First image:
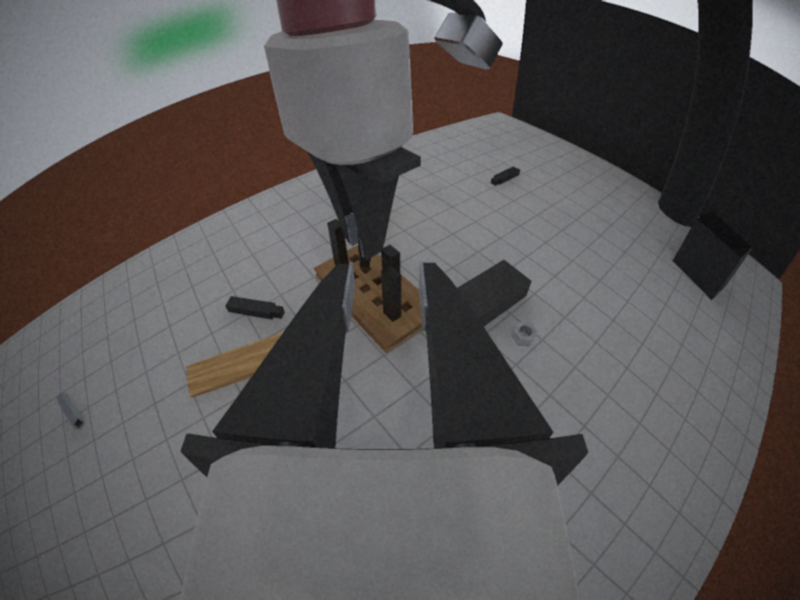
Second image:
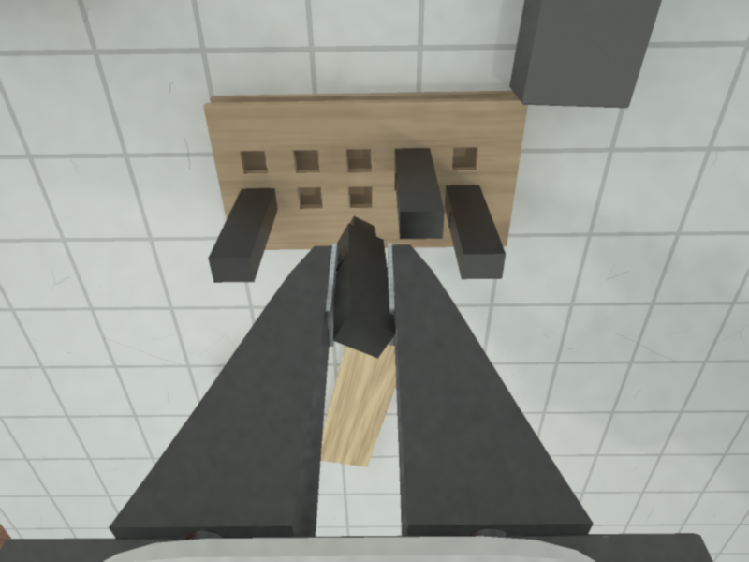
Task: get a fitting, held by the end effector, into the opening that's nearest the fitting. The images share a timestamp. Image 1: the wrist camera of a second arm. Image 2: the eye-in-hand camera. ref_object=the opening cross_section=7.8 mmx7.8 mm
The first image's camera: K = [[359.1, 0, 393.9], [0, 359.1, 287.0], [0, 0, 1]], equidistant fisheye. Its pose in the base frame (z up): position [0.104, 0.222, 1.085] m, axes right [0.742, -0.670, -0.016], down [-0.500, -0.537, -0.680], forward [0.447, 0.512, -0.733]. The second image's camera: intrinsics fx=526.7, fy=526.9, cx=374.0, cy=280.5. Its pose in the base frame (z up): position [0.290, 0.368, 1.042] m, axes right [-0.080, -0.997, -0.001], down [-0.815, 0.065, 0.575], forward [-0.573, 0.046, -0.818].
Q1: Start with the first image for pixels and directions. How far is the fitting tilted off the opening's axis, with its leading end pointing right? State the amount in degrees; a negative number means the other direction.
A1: -4
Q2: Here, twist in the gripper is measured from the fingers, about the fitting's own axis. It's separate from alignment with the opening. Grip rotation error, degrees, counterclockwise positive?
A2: -30°
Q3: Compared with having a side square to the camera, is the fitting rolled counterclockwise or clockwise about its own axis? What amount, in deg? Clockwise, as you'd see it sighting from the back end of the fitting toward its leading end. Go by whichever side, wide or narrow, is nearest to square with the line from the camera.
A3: Can't tell exactly from this view: probably between 8° clockwise and 27° counterclockwise. I'd look again from closer, or from another side.
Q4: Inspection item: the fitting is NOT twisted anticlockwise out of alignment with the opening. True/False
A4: True
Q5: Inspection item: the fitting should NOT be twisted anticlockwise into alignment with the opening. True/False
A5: False
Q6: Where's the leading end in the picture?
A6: (364,264)
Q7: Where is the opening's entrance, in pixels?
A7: (365,288)
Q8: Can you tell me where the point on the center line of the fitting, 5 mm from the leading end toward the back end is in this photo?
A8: (364,259)
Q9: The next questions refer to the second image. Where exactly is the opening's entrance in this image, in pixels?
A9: (360,197)
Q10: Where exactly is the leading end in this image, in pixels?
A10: (358,230)
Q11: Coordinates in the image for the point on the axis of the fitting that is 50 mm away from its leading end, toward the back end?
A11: (364,334)
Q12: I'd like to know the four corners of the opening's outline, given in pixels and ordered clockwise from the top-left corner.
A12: (348,187), (371,186), (372,207), (349,208)
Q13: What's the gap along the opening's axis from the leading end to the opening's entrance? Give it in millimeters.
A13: 24.8 mm
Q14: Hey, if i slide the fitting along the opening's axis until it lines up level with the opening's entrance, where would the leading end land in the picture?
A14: (360,193)
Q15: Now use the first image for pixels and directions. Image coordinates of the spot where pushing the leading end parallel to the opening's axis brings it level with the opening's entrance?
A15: (366,287)
